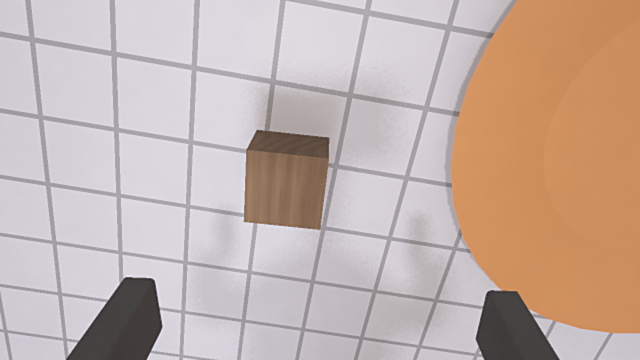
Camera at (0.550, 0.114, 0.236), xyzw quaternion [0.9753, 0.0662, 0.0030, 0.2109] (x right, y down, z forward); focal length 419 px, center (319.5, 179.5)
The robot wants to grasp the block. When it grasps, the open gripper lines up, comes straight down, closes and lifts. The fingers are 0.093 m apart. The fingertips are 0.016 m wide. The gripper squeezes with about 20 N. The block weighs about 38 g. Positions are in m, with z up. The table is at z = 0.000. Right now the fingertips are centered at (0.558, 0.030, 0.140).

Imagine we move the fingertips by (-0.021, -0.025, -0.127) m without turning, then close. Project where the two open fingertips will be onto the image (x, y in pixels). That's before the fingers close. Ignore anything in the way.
(203, 186) and (361, 191)

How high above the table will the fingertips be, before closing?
0.013 m

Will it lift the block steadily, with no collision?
Yes
